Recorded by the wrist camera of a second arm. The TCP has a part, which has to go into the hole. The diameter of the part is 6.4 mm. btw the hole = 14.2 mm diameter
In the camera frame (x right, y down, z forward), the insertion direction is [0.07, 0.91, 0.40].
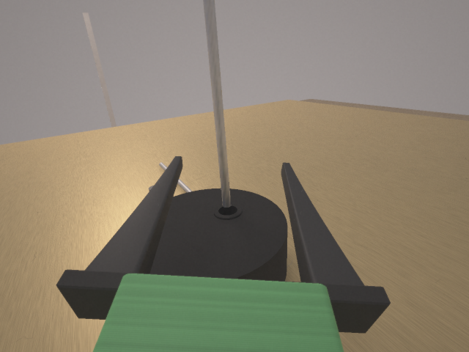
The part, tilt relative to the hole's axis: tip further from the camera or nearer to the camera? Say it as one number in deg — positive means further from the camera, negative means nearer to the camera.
0.3
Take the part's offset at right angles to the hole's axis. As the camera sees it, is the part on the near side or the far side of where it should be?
the far side
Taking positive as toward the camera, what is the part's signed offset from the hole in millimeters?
-2.8 mm
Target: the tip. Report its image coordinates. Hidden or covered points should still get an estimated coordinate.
(226, 205)
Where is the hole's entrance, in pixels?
(227, 210)
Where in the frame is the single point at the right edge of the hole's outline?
(237, 209)
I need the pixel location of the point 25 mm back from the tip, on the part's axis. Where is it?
(224, 175)
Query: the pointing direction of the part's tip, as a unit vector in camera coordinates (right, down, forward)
[0.06, 0.91, 0.40]
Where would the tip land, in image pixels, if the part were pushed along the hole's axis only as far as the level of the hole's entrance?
(227, 208)
